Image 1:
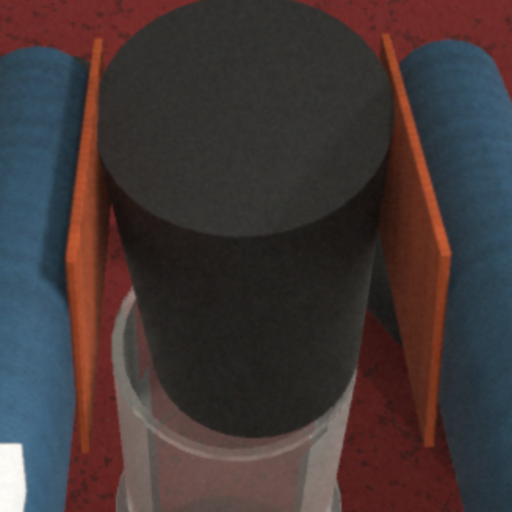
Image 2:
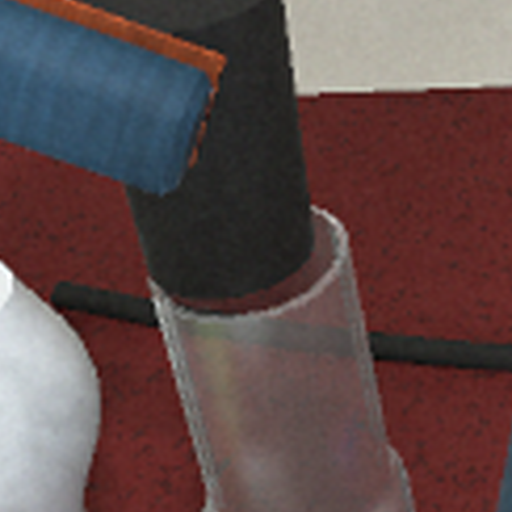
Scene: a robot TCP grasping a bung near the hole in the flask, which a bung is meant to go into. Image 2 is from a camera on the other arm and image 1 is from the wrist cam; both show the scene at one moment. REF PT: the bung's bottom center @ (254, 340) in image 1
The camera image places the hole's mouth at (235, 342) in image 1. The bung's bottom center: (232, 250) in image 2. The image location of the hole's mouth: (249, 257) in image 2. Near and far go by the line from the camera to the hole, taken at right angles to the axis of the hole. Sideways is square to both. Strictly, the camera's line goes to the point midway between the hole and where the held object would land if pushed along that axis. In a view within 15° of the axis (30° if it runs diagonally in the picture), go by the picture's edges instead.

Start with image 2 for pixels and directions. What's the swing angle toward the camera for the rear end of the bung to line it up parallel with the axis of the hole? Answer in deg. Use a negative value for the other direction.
3
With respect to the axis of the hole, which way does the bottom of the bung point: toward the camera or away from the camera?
toward
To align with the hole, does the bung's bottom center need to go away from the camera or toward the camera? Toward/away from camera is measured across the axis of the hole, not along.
away
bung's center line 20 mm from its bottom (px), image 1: (250, 252)
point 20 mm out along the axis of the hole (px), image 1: (238, 257)
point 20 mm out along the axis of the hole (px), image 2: (224, 152)
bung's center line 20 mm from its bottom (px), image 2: (209, 139)
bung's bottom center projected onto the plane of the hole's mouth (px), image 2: (236, 266)
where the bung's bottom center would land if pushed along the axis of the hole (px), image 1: (254, 352)
